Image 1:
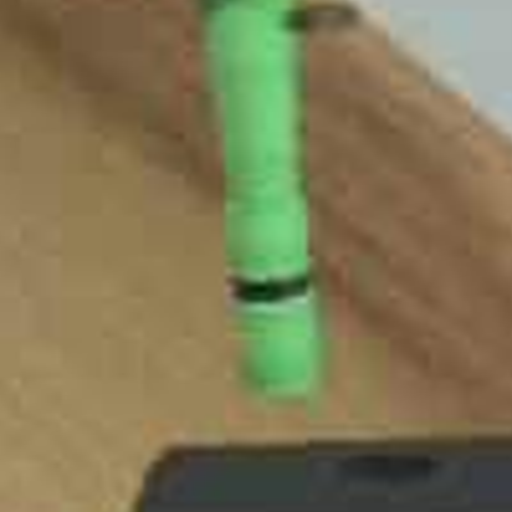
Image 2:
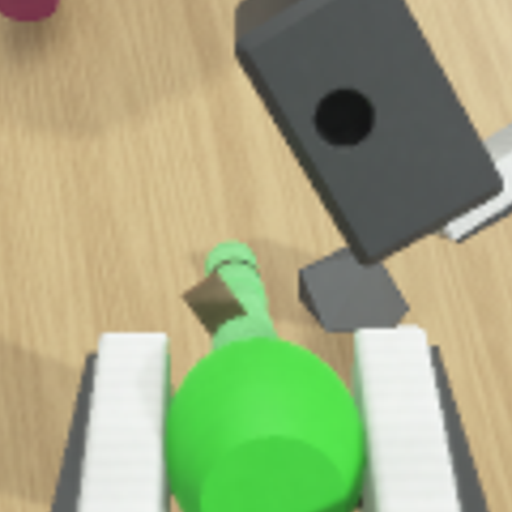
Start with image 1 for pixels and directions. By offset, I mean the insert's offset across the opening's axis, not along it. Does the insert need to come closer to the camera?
Yes.
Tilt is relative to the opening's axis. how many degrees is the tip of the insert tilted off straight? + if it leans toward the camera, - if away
-3°
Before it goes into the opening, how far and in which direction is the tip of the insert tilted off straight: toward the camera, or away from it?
3° away from the camera
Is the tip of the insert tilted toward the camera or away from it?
away
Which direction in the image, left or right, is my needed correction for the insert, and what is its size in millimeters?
Right, 8.2 mm
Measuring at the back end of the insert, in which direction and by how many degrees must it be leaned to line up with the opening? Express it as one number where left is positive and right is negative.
-2°
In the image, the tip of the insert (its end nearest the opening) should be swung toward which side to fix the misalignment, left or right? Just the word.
left
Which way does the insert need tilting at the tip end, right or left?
Left
